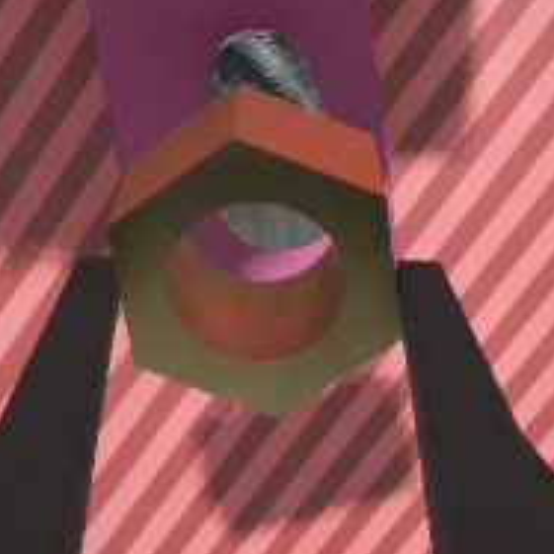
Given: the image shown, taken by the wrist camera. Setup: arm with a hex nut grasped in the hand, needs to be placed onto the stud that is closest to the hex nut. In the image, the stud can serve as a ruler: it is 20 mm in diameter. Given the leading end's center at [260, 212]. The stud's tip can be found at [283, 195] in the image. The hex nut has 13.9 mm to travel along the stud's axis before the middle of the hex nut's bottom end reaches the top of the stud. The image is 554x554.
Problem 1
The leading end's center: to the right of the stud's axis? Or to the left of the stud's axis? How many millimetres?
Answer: 4 mm left

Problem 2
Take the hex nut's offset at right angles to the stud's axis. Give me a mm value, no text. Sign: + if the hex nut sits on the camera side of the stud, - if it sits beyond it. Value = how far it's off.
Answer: 6

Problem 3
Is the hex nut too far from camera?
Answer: No

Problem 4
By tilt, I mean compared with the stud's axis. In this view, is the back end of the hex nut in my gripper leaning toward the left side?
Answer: Yes

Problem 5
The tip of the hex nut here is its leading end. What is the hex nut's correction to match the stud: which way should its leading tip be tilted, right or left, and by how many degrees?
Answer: Left, 6 degrees

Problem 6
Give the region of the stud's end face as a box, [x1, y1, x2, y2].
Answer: [222, 139, 343, 249]

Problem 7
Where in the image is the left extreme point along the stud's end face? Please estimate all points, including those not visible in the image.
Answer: [223, 206]

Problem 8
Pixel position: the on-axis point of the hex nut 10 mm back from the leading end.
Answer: [257, 252]

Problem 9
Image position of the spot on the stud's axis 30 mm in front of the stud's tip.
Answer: [308, 314]

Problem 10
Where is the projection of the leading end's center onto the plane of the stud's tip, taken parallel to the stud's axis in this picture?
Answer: [252, 166]

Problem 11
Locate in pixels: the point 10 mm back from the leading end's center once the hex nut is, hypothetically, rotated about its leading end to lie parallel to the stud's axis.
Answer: [266, 251]
